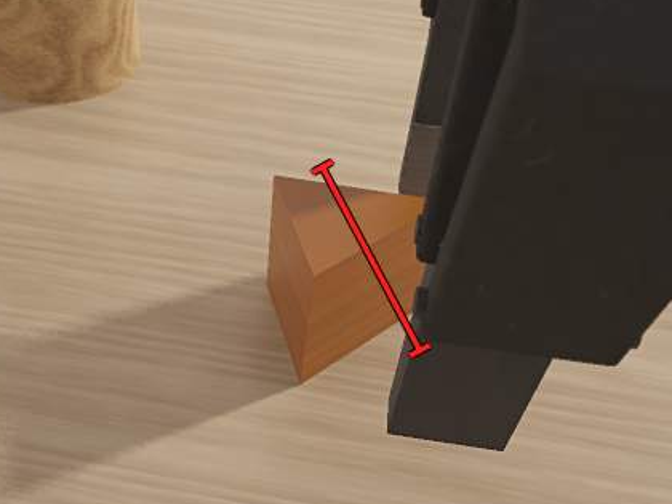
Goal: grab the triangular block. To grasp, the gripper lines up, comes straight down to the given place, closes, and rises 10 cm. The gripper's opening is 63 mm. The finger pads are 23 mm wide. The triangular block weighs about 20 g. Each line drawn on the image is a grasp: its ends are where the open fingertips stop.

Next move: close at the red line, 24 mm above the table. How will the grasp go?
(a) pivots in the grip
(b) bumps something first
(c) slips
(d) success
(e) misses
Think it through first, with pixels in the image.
Open fingertips: [322, 167] and [419, 350]
Way in: clear.
The fingers overlap it by 14 mm from their tips.
Width at the pads: 25 mm
Once gripped, the pads press on it about 25° from head-on.
Weight: about 20 g
Center of mass: [336, 273], 7 mm horizontally from the middle of where it's gripped
The pads can hold that.
Answer: d
